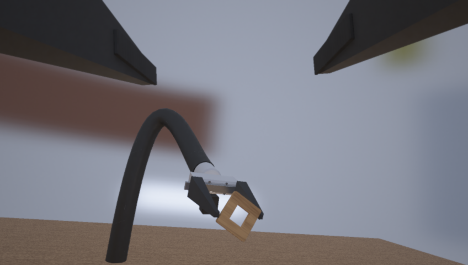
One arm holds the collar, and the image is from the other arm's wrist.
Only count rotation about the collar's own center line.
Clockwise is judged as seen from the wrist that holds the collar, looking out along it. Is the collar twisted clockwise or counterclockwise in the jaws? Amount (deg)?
30 degrees counterclockwise
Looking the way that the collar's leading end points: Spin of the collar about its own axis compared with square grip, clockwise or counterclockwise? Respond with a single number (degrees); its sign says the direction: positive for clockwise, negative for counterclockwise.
-30
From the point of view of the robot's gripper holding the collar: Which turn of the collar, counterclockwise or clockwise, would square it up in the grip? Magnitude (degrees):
30 degrees clockwise
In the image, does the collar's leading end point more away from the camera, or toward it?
toward
